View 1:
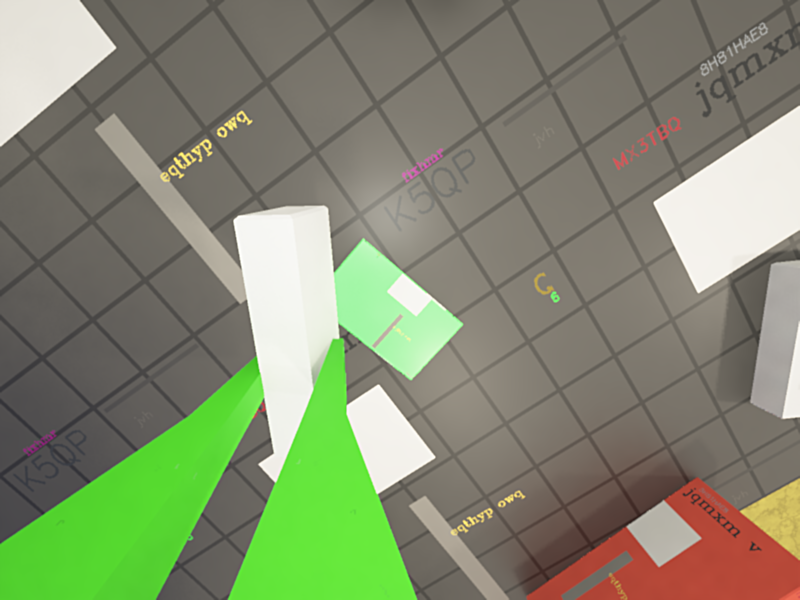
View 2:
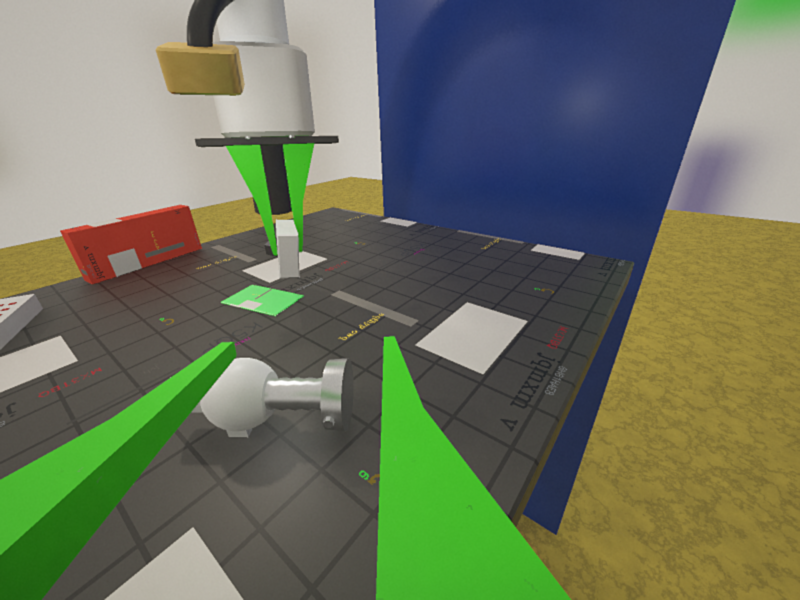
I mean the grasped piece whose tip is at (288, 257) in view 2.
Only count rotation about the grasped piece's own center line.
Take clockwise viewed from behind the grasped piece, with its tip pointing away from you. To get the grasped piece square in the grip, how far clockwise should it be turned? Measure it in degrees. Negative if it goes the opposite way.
6
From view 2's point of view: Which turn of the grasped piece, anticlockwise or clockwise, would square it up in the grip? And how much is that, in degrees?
anticlockwise, 6°
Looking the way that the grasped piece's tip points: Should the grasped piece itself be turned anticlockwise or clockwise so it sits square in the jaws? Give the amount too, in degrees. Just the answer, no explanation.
clockwise, 6°
